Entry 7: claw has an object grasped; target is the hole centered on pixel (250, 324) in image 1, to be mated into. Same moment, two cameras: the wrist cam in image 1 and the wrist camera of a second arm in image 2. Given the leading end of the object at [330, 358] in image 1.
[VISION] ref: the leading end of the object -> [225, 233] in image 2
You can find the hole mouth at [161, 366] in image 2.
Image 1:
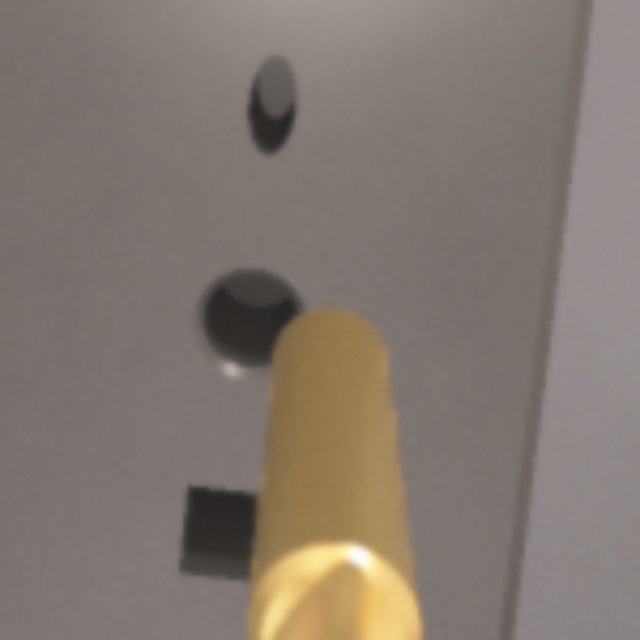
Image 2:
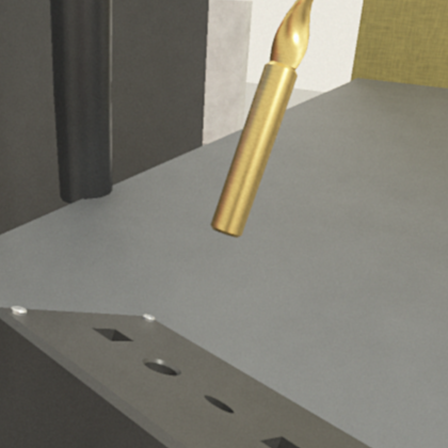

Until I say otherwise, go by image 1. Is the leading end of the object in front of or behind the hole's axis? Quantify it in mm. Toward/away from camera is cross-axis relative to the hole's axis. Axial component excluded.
in front, 11.0 mm
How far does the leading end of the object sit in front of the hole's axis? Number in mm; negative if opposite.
11.0
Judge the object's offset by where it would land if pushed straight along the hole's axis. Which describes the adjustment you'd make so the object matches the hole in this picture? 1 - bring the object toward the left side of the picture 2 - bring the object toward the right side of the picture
1
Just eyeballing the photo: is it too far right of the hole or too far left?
It's too far right.
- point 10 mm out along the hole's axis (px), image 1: [245, 356]
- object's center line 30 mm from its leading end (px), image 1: [331, 541]
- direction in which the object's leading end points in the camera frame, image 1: [0.07, -0.12, 0.99]
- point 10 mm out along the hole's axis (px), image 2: [172, 333]
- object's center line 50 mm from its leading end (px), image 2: [297, 22]
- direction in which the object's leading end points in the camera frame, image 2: [-0.32, 0.92, 0.23]
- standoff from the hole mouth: 41.5 mm
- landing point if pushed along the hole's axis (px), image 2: [172, 385]
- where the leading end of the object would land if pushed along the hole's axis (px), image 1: [328, 223]
